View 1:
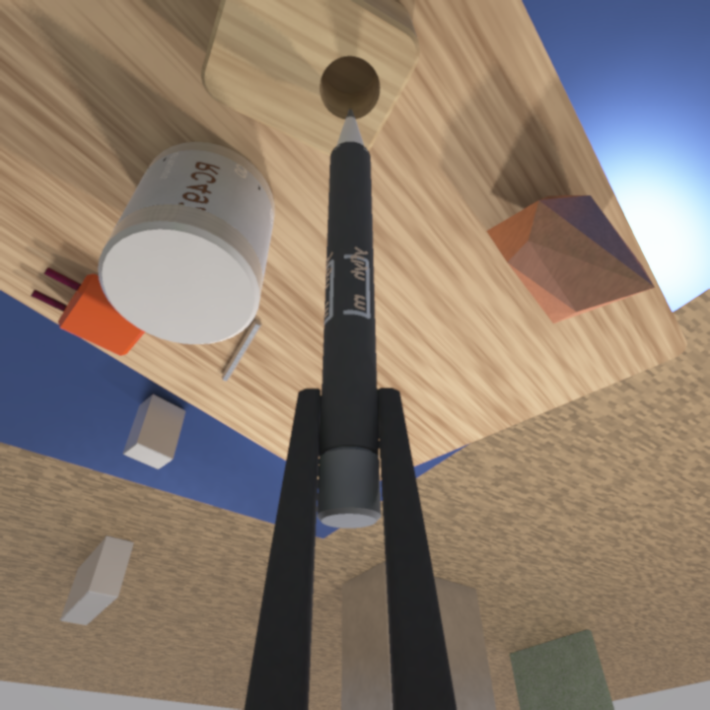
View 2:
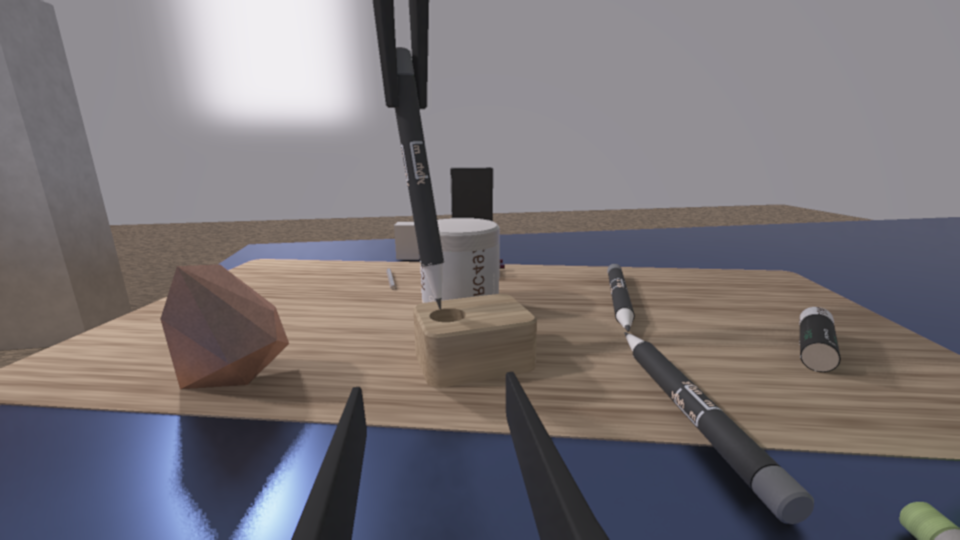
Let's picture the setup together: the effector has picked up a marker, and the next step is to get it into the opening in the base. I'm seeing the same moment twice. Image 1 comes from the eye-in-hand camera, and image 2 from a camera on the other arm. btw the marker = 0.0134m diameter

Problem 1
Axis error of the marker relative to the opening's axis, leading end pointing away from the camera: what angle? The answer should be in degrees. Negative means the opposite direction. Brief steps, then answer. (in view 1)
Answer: If it were straight, the marker would be seen about 21° from end-on
It's seen about 33° from end-on
Its tail end leans 33 - 21 = 12° farther from the camera, so its leading end points closer to the camera
=> -12

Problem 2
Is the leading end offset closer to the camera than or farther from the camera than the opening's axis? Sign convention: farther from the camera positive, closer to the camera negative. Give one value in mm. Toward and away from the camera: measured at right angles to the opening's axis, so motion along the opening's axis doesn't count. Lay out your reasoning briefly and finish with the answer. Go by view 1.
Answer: View 1: leading end at (350, 110), opening at (349, 89)
View 2: leading end at (440, 308), opening at (447, 315)
Let g be the gap along the axis, d the offset away from view 1's camera, and s the offset to the right in view 1
s ≈ 0.1 mm
In view 1 it looks 6.7 mm out along the axis: 0.33 g + 0.94 d = 6.7
In view 2 it looks 3.7 mm out along the axis: 0.93 g + 0.29 d - 0.25 s = 3.7
Solving: g = 2.0 mm, d = 6.4 mm
=> +6.4

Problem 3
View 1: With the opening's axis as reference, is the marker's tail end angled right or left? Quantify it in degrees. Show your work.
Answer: Leading end at (350, 110)
50 mm back along its center line: (350, 209)
If it were straight, that would be at (351, 179)
The difference has a component of 1.7 px left
At about 3.39 px/mm, that's 1.7 / 3.39 = 0.5 mm
Its tail end leans asin(0.5 / 50) = 1° that way, so its leading end points right
=> 1° left
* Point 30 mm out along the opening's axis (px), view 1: (350, 125)
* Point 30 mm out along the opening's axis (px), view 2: (446, 264)
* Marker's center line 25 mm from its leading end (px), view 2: (433, 266)
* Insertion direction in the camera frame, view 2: [0.00, 0.96, 0.29]
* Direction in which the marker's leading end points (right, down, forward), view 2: [0.15, 0.98, 0.14]
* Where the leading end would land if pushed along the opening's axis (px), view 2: (440, 312)
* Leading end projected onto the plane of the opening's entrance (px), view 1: (350, 108)
